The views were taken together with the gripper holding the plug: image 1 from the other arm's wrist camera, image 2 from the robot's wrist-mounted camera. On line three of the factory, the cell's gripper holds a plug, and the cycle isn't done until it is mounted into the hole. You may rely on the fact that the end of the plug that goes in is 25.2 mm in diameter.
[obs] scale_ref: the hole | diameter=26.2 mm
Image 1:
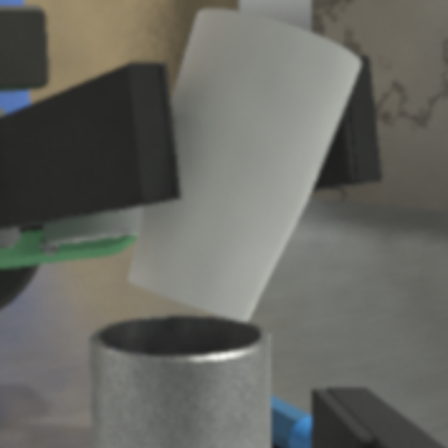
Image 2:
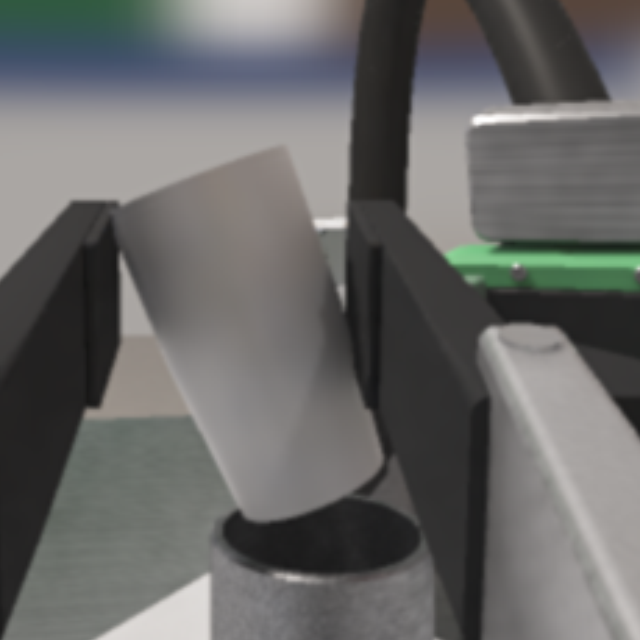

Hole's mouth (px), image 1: (179, 334)
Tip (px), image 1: (187, 300)
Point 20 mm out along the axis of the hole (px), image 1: (178, 211)
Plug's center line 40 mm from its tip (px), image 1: (271, 60)
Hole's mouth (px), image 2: (320, 529)
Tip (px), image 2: (312, 483)
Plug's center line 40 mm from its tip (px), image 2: (205, 202)
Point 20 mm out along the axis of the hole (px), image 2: (320, 376)
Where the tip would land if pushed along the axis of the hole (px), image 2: (312, 527)
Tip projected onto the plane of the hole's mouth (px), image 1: (187, 335)

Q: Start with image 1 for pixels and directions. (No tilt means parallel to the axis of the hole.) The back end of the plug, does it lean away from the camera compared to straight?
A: Yes

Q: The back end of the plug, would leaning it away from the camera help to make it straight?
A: No

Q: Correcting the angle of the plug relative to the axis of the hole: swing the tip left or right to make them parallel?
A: Right

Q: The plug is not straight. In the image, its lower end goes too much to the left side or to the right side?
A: left

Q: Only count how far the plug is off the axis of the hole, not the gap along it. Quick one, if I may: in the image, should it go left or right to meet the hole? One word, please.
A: left

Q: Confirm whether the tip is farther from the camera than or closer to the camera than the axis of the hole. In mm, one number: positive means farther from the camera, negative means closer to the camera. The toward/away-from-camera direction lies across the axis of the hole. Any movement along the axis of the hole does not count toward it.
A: -0.2
